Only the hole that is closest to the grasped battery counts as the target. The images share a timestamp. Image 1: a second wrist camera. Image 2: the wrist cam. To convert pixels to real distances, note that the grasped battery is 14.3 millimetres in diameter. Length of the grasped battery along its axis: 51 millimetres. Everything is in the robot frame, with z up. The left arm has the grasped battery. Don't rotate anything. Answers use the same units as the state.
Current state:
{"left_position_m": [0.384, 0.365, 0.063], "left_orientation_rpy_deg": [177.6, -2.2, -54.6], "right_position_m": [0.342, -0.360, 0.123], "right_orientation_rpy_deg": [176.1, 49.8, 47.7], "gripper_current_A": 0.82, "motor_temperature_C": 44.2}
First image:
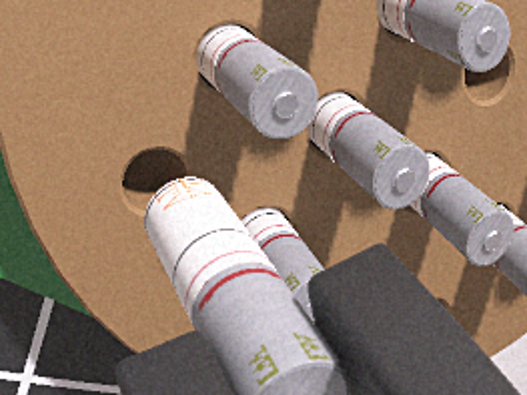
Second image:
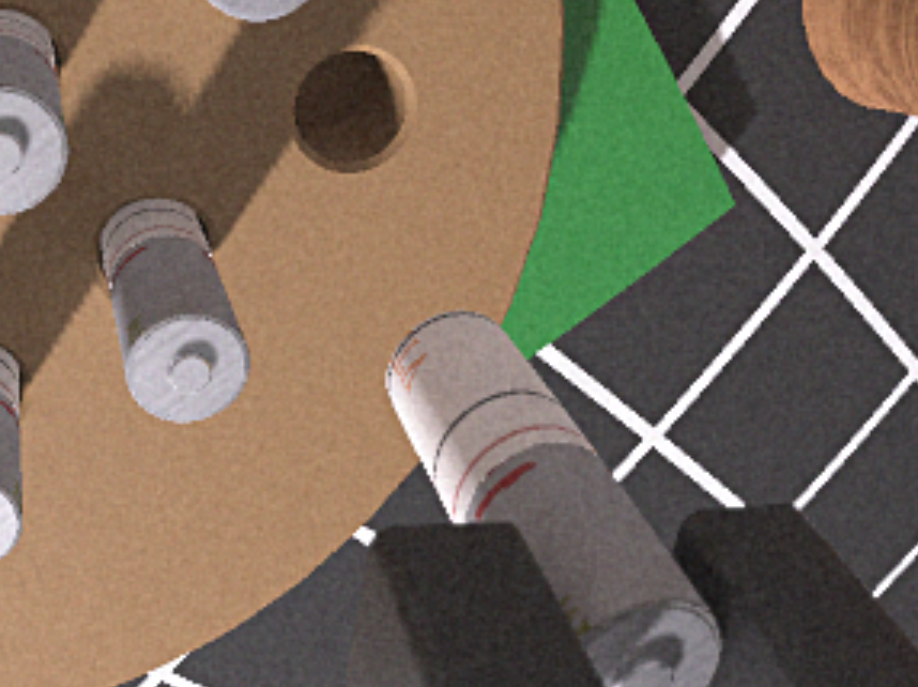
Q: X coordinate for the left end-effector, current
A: 0.384
